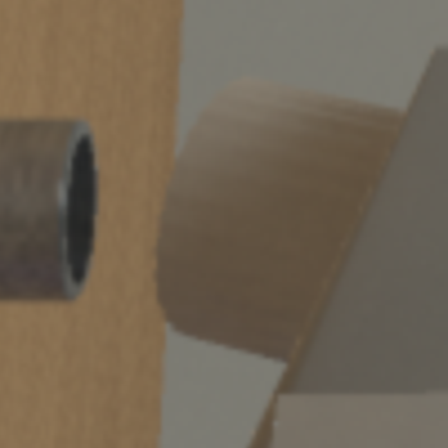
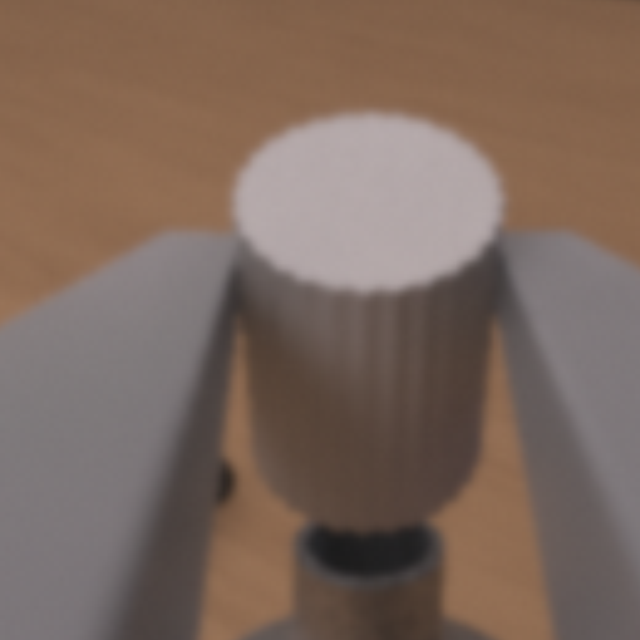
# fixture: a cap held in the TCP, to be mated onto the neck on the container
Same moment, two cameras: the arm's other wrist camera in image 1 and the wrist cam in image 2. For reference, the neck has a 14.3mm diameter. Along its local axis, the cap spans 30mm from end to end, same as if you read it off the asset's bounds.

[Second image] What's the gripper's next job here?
Swing the cap's tail end 22° to the far side, pivoting on its leading end. Then slide it straight on.
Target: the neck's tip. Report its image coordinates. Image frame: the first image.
[81, 208]
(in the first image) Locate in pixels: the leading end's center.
[220, 204]
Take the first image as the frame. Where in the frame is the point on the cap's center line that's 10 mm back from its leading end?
[334, 231]
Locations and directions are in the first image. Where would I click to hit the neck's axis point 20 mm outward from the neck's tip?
[332, 207]
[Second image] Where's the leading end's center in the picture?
[366, 441]
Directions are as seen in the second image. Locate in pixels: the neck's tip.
[369, 542]
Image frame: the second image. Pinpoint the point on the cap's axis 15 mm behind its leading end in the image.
[367, 328]
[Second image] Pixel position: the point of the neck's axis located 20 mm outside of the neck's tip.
[370, 354]
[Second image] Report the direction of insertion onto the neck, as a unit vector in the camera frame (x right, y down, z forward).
[0.00, 0.99, 0.17]
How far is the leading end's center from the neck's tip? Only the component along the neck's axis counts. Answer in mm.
11 mm
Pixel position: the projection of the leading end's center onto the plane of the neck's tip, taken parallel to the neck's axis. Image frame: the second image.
[365, 542]
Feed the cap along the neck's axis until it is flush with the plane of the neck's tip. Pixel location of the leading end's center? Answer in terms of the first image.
[81, 205]
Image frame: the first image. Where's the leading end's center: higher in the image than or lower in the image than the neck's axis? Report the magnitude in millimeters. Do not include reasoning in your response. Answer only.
0 mm
